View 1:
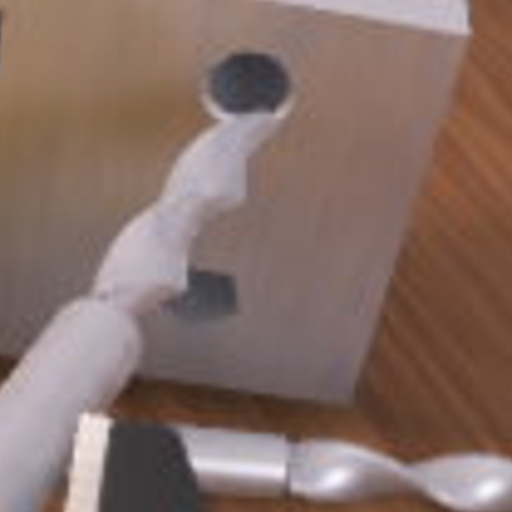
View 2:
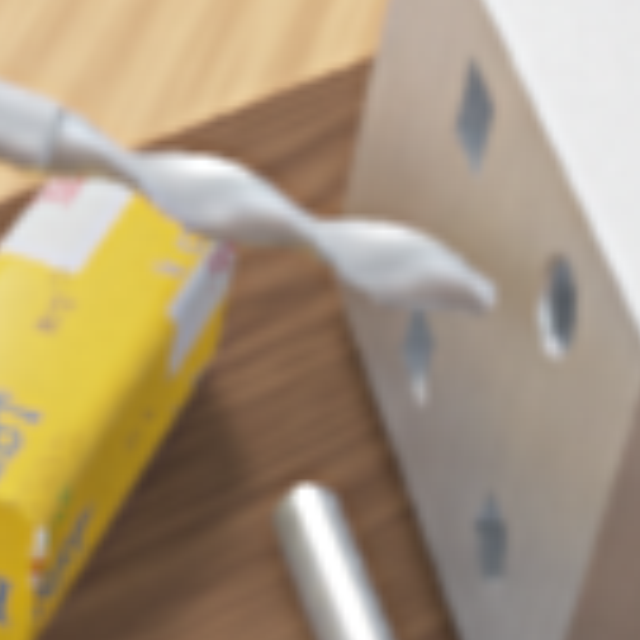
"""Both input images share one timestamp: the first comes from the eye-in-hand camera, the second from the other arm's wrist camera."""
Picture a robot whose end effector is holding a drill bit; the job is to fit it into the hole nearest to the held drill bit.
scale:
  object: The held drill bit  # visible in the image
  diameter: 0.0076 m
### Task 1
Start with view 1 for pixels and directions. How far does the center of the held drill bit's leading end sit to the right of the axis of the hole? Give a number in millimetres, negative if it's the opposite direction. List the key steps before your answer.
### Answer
Leading end at (247, 129), hole at (248, 90)
Gap along the axis ≈ 7.6 mm
Pushed straight in, it lands at (249, 84)
Its miss has a component of 1.3 px to the right
Scale that way ≈ 9.28 px/mm
Offset = 1.3 / 9.28 = 0.1 mm
Answer: 0.1
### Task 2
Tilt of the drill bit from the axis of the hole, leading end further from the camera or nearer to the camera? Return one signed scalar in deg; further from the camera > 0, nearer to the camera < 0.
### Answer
15
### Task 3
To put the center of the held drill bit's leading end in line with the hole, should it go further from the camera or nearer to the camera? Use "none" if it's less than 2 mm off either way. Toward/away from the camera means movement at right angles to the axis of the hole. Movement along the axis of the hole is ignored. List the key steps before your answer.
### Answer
View 1: leading end at (247, 129), hole at (248, 90)
View 2: leading end at (484, 300), hole at (557, 305)
Let g be the gap along the axis, d the offset away from view 1's camera, and s the offset to the right in view 1
s ≈ 0.1 mm
In view 1 it looks 4.0 mm out along the axis: 0.61 g + 0.79 d = 4.0
In view 2 it looks 7.0 mm out along the axis: 0.94 g + 0.18 d - 0.3 s = 7.0
Solving: g = 7.6 mm, d = -0.8 mm
Answer: none
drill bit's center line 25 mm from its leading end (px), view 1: (174, 231)
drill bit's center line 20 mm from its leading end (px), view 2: (293, 230)
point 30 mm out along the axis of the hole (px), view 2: (260, 306)
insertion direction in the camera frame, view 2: [0.98, 0.00, 0.19]
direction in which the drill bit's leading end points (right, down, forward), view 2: [0.94, 0.34, 0.10]
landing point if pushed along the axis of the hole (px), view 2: (559, 299)
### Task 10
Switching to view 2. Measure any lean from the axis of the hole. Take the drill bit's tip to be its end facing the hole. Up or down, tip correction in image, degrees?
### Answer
Up 20°
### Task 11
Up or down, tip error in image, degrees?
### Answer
Down 20°
